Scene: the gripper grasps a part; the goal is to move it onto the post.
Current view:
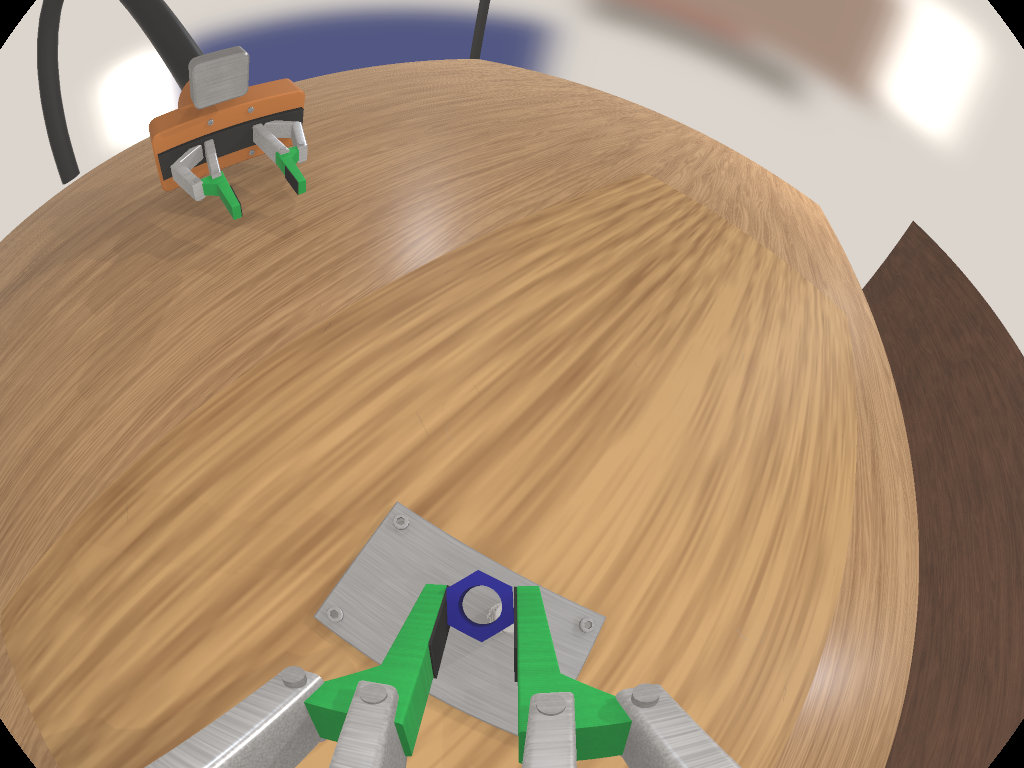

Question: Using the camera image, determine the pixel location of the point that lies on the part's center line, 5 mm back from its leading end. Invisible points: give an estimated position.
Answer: (481, 605)
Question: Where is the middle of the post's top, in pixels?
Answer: (511, 616)
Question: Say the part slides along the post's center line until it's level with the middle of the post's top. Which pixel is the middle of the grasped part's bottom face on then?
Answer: (480, 605)
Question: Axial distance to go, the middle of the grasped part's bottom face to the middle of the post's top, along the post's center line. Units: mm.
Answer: Can't tell exactly from nearly end-on: roughly 0 to 7 mm. A look from the side would settle it.
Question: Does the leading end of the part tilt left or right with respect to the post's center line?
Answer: right
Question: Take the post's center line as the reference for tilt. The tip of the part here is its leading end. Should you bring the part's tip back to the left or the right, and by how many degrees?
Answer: The left, 10.8°
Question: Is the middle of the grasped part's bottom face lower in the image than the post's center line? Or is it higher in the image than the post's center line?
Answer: higher
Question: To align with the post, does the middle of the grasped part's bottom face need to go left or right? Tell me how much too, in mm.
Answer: right, 8 mm
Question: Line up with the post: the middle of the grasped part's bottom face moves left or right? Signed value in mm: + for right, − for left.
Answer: 8
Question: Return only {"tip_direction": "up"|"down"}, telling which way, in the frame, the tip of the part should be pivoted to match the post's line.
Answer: {"tip_direction": "down"}
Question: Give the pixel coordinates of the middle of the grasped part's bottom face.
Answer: (482, 604)
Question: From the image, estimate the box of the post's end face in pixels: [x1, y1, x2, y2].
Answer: [494, 600, 528, 633]
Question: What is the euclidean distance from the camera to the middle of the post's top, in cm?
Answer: 11.1 cm
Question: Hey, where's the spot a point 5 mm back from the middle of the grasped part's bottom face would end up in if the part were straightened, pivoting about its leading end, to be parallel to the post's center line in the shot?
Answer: (484, 603)
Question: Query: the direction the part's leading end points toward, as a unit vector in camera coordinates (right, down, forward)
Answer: [0.01, 0.51, 0.86]
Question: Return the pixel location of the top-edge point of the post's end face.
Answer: (511, 600)
